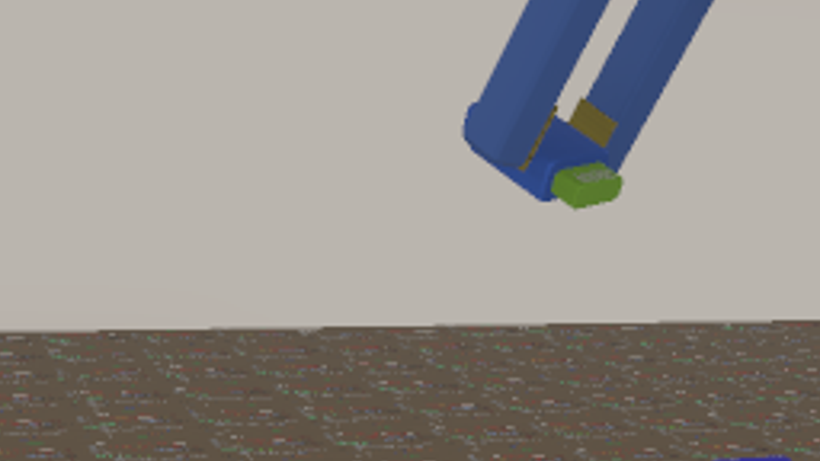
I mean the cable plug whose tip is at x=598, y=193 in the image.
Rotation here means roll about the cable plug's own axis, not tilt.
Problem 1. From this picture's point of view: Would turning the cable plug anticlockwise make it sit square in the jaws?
no
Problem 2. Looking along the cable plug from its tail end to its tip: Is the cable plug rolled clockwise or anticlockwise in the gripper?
clockwise
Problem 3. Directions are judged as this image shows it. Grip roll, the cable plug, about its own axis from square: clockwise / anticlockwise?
anticlockwise
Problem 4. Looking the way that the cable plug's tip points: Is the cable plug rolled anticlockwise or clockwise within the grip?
clockwise
